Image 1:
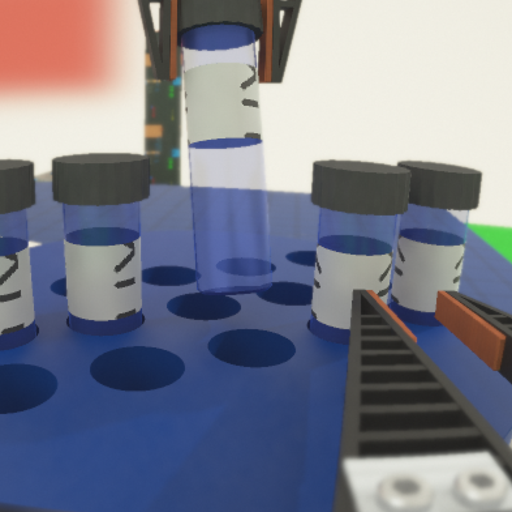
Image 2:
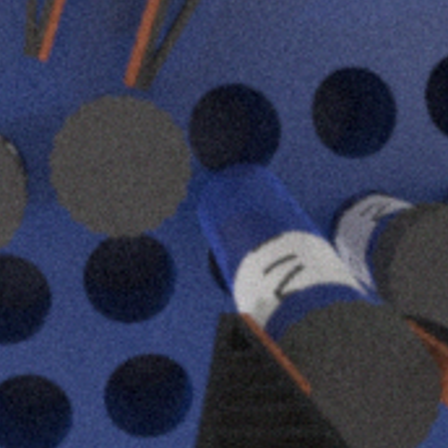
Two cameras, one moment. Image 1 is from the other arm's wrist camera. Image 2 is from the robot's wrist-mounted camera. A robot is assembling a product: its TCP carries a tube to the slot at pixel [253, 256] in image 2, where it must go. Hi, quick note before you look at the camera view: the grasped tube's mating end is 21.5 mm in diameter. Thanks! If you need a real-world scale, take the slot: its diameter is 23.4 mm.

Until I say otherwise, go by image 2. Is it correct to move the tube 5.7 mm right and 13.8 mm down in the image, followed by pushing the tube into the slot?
No. Swing the tube's rear end 14 deg up in the image, pivoting on its tip. Then make that move, and push it straight in.
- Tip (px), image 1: [234, 290]
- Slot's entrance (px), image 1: [203, 305]
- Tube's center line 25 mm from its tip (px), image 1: [229, 202]
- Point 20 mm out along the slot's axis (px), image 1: [205, 243]
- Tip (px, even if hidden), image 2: [241, 206]
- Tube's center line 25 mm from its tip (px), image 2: [267, 248]
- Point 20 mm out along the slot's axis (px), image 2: [272, 272]
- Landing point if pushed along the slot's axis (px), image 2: [233, 201]
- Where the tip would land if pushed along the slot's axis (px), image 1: [233, 321]
